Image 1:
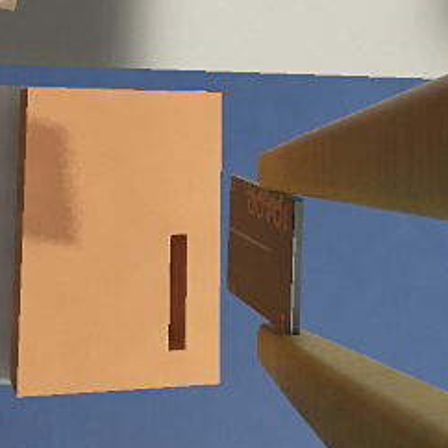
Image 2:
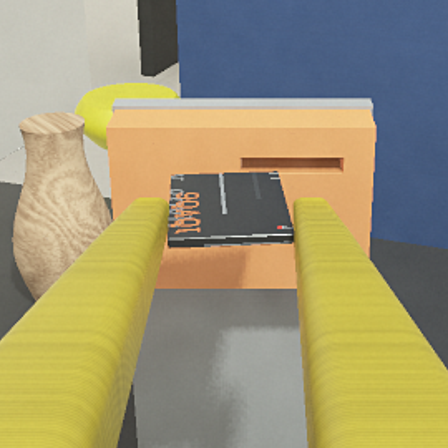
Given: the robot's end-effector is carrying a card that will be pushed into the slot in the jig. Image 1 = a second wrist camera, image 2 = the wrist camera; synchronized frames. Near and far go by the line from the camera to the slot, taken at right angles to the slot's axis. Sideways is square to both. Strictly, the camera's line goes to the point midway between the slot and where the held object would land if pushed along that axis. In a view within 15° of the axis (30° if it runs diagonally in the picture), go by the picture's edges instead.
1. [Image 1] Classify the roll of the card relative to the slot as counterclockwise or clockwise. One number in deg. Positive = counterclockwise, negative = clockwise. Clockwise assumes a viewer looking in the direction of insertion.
0.0
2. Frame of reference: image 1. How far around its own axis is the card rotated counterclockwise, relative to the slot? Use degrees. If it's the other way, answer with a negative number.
0.0
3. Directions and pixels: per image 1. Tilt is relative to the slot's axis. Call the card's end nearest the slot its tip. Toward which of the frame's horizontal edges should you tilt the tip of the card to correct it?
Toward the bottom edge
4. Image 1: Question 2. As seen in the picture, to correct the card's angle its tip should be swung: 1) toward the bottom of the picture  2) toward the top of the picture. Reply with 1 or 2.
1
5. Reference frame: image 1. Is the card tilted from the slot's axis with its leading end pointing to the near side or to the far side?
Near side
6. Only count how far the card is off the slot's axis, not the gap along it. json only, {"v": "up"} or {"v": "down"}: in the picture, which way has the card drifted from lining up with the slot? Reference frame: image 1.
{"v": "up"}
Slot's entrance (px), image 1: x=177, y=292
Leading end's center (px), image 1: x=232, y=231
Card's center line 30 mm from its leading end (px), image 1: x=292, y=264
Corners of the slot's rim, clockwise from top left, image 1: x=170, y=234, x=186, y=234, x=184, y=349, x=168, y=350
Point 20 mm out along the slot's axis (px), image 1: x=205, y=308
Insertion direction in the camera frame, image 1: [-0.28, 0.12, 0.95]
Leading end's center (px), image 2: x=224, y=176
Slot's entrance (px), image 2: x=291, y=165
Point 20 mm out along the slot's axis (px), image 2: x=294, y=199
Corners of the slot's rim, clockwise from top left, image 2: x=240, y=158, x=343, y=158, x=342, y=172, x=240, y=172
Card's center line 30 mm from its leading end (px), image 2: x=231, y=236
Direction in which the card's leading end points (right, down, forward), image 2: [-0.09, -0.37, 0.93]
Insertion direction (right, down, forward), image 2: [0.00, -0.39, 0.92]
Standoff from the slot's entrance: 2.05 cm
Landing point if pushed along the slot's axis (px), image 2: x=228, y=144
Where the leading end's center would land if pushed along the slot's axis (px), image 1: x=202, y=221
